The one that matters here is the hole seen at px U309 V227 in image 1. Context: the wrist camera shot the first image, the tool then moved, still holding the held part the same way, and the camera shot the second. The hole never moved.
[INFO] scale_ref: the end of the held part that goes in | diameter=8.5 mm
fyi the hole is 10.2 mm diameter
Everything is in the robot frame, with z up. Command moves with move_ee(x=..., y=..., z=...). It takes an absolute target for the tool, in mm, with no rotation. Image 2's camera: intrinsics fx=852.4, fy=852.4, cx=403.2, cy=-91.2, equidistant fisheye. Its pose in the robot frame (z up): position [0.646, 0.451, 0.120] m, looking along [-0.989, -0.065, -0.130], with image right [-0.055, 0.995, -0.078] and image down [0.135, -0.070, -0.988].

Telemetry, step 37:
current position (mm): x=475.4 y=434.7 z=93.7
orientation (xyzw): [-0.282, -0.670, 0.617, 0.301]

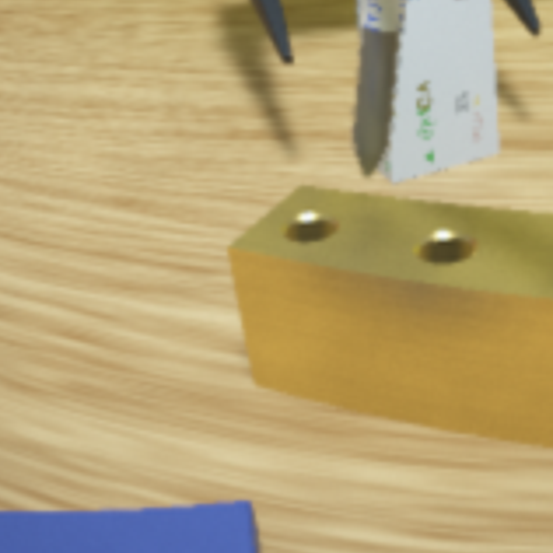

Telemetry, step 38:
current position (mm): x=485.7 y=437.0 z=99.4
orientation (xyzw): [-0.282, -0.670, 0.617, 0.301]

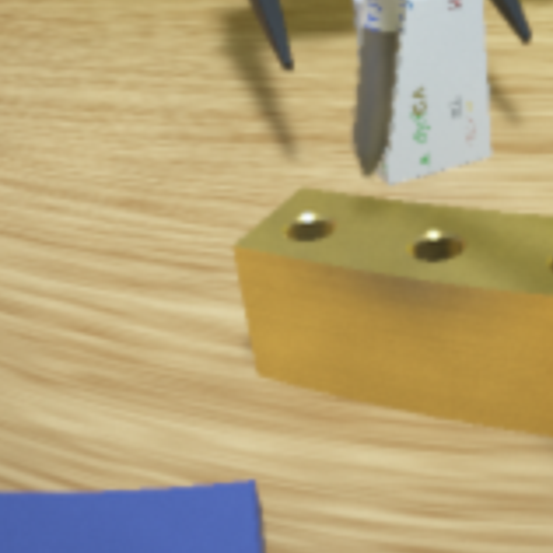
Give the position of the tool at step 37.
x=475.4 y=434.7 z=93.7
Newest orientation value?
[-0.282, -0.670, 0.617, 0.301]
